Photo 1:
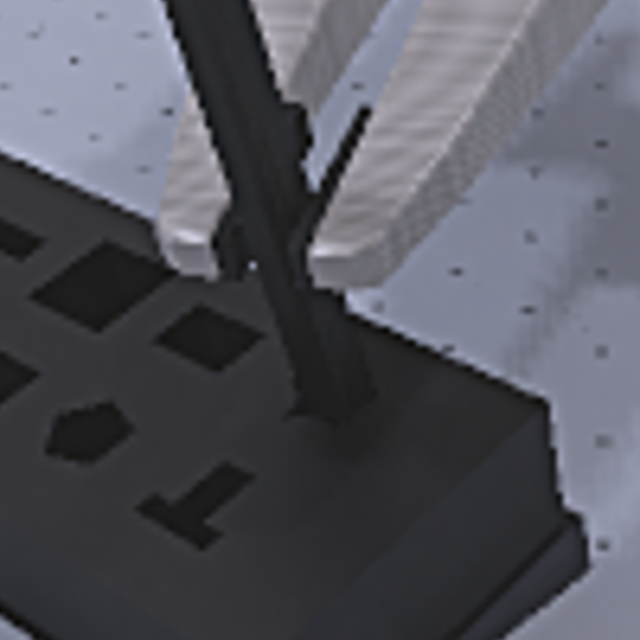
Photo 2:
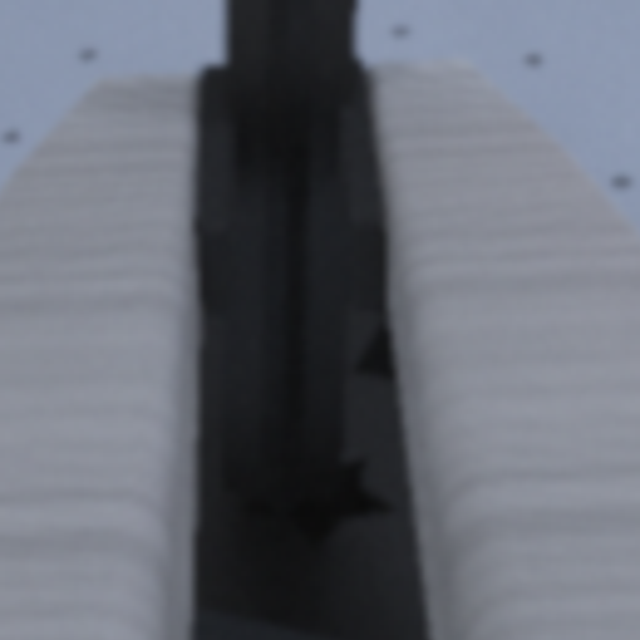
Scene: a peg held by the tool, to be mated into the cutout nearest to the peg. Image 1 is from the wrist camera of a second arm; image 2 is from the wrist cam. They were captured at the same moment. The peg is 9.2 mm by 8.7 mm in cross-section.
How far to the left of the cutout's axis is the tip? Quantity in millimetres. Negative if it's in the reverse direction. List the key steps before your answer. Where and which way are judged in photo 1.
Tip at (341, 401), cutout at (326, 396)
Gap along the axis ≈ 0.5 mm
Pushed straight in, it lands at (342, 404)
Its miss has a component of 13.9 px to the right
Scale that way ≈ 7.79 px/mm
Offset = 13.9 / 7.79 = 1.8 mm
=> -1.8

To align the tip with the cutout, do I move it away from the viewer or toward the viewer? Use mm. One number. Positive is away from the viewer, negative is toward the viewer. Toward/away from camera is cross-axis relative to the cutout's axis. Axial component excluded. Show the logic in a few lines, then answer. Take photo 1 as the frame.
Photo 1: tip at (341, 401), cutout at (326, 396)
Photo 2: tip at (282, 481), cutout at (317, 494)
Let g be the gap along the axis, d the offset away from photo 1's camera, and s the offset to the right in photo 1
s ≈ 1.8 mm
In photo 1 it looks -1.1 mm out along the axis: 0.76 g + 0.65 d = -1.1
In photo 2 it looks 1.0 mm out along the axis: 0.78 g - 0.54 d - 0.31 s = 1.0
Solving: g = 0.5 mm, d = -2.2 mm
=> 2.2

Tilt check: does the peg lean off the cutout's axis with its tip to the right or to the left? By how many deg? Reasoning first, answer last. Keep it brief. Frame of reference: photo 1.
Tip at (341, 401)
50 mm back along its center line: (234, 81)
If it were straight, that would be at (266, 70)
The difference has a component of 34.1 px to the left
At about 8.97 px/mm, that's 34.1 / 8.97 = 3.8 mm
Its tail end leans asin(3.8 / 50) = 4° that way, so its tip points to the right
=> right, 4 deg

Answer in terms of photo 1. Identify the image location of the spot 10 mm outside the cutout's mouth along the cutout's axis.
(312, 337)

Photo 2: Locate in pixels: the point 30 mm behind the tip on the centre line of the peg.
(289, 131)

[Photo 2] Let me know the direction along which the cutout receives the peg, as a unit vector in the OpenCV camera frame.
[0.06, 0.89, 0.46]

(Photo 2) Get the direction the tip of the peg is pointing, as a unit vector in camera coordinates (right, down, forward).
[0.00, 0.91, 0.42]

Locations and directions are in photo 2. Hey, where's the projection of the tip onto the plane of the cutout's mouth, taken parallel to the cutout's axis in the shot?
(282, 486)

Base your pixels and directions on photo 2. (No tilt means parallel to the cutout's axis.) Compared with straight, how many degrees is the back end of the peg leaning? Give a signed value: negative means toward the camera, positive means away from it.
+3°

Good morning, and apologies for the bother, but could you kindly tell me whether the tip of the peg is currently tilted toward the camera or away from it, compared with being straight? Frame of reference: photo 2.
Toward

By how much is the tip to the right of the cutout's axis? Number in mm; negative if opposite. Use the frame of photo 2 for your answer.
-2.6

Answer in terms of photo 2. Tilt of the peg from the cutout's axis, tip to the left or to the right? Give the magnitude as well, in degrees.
left, 4 deg

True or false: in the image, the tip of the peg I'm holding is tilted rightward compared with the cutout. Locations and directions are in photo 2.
False
